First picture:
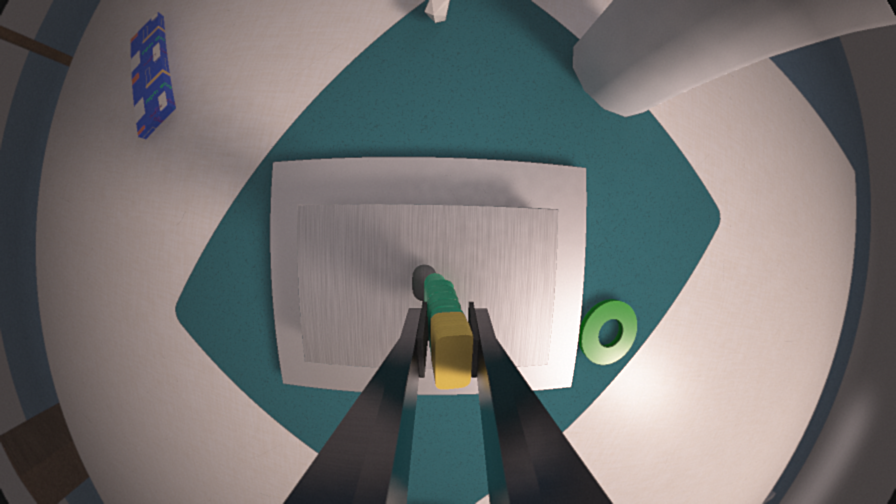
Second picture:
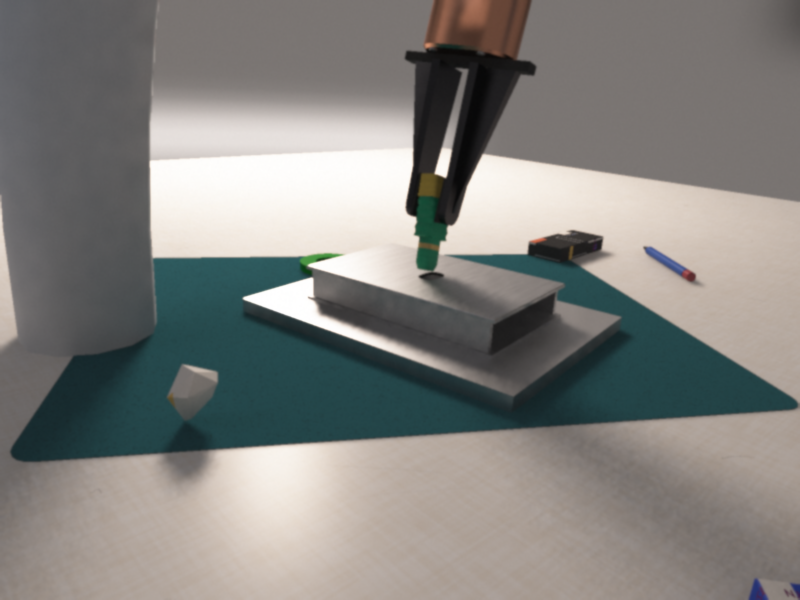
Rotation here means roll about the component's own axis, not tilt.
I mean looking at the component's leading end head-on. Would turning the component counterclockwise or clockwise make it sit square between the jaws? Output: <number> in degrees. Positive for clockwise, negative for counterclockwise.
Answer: 1.6

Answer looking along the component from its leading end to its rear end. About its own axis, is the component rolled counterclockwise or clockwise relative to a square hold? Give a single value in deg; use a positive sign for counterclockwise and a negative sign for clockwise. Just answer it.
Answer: 1.6
